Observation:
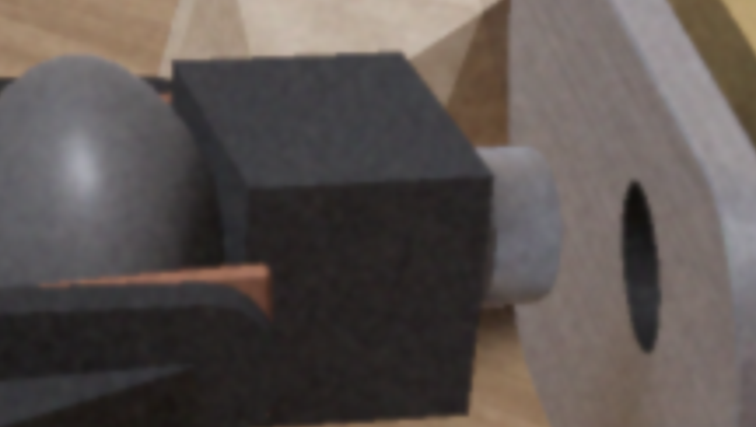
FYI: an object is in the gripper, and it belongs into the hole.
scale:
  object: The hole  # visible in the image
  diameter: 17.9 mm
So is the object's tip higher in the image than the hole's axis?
Yes

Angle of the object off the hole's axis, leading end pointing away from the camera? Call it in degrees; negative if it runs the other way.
9

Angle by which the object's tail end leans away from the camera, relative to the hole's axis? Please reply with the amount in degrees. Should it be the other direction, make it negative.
-9

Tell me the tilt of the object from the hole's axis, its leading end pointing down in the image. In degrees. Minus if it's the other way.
2

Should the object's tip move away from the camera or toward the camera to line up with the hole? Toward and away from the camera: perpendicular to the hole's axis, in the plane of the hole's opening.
Away

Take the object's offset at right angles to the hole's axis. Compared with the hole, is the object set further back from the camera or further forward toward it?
Further forward

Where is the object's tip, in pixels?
[536, 224]

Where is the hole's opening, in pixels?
[640, 267]

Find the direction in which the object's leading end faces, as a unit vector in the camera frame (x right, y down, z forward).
[0.96, -0.07, 0.26]

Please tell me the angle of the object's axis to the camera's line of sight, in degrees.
71

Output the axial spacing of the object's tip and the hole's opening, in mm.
11.4

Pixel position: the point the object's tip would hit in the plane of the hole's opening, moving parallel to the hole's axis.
[647, 215]

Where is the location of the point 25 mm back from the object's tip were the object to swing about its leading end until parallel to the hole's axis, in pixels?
[288, 246]

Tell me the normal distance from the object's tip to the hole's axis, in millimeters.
7.5
